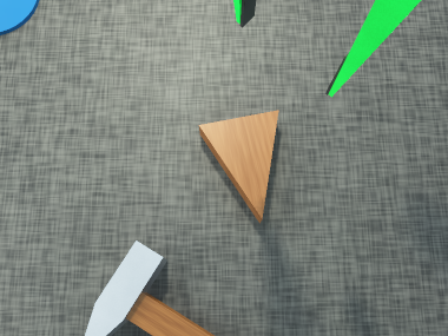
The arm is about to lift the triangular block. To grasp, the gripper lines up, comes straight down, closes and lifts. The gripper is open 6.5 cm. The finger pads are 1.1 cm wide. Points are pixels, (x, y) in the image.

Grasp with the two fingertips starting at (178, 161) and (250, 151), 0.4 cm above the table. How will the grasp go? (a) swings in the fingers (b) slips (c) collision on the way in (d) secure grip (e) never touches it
c
